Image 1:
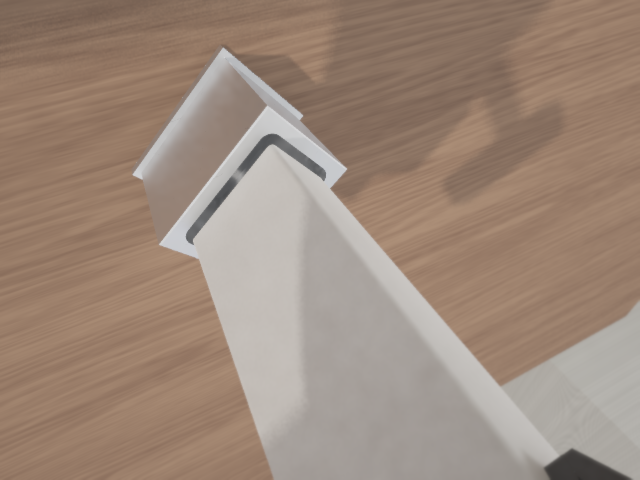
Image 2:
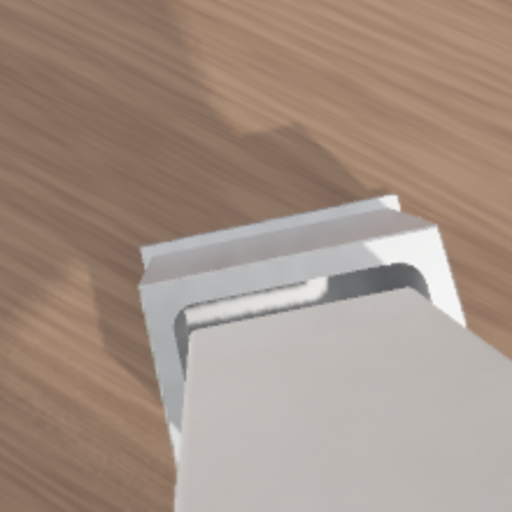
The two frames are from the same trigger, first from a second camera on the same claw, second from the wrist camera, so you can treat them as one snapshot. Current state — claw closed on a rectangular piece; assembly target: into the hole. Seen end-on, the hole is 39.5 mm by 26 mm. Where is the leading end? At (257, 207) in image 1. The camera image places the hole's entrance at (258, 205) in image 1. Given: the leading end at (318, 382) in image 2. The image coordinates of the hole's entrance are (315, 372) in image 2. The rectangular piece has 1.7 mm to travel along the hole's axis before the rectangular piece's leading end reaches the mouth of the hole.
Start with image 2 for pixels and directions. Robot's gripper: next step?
It's lined up and straight, so slide it straight in.

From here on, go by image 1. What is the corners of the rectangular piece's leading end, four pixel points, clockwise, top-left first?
(269, 146), (316, 179), (247, 258), (196, 237)

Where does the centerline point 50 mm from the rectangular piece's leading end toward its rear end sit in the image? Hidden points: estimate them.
(340, 351)

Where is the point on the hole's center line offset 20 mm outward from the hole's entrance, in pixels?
(284, 250)

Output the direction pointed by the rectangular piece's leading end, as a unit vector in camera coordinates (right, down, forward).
[-0.41, -0.60, 0.68]

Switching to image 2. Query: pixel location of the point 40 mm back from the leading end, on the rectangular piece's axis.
(363, 480)

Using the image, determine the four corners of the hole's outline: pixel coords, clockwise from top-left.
(168, 308), (420, 257), (472, 441), (208, 490)

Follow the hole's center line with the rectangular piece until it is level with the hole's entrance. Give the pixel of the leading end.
(317, 379)

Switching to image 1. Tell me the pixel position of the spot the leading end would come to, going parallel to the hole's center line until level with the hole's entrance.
(255, 204)
